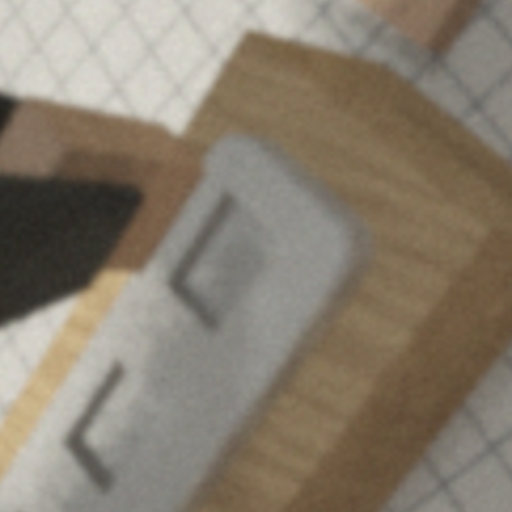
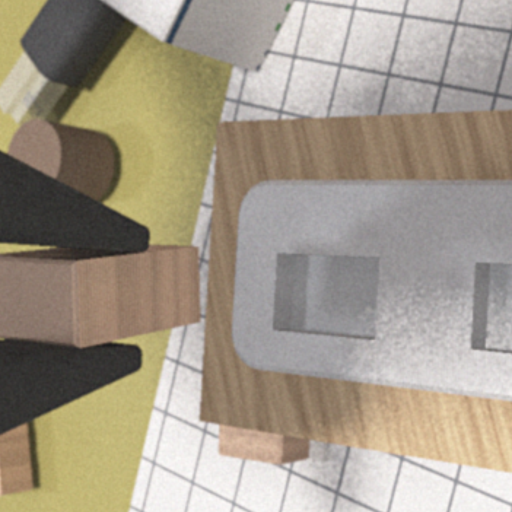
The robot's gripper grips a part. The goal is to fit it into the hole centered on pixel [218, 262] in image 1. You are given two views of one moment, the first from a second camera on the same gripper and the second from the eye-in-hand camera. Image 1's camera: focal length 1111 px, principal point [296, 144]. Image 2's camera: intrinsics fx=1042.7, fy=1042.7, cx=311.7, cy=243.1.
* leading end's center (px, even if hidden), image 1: [157, 198]
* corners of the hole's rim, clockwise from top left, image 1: [225, 189], [277, 239], [212, 336], [164, 284]
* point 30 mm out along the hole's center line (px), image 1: [68, 269]
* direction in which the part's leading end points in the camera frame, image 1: [0.62, 0.14, 0.77]
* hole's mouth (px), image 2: [324, 295]
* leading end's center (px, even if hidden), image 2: [155, 280]
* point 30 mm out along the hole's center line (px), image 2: [188, 291]
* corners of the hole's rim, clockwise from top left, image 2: [276, 252], [379, 257], [375, 340], [272, 330]
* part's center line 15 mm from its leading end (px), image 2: [70, 293]
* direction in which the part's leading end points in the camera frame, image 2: [0.55, -0.07, 0.83]
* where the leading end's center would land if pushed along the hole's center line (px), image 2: [260, 284]
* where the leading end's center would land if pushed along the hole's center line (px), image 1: [264, 202]

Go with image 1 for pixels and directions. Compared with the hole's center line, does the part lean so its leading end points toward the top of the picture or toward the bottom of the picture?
down

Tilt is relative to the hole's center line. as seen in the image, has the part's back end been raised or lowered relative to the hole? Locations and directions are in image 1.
it's been raised.

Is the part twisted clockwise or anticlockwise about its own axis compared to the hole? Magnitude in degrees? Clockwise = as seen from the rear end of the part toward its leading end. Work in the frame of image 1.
0°

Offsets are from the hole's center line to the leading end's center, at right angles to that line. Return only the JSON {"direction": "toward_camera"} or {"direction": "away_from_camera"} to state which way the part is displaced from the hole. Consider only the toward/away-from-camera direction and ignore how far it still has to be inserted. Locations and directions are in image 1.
{"direction": "toward_camera"}

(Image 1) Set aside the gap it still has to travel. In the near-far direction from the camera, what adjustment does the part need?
Move it farther from the camera.

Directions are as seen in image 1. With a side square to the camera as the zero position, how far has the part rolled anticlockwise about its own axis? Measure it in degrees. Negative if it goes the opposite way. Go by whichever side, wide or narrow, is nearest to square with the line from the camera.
-32

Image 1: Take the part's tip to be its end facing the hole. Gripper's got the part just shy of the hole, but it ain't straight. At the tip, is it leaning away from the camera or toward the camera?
Toward
